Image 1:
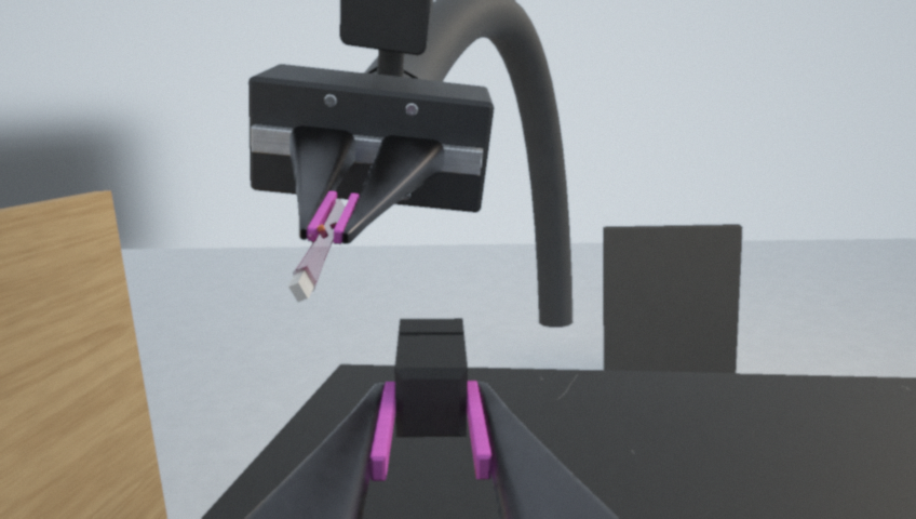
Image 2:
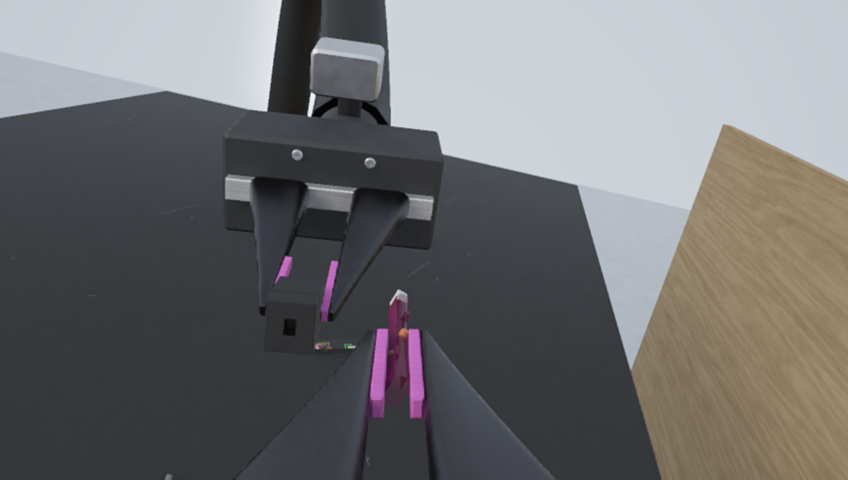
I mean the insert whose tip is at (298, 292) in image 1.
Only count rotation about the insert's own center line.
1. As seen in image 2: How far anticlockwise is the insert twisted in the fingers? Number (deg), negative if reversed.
-30
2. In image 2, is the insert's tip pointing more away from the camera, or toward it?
Away
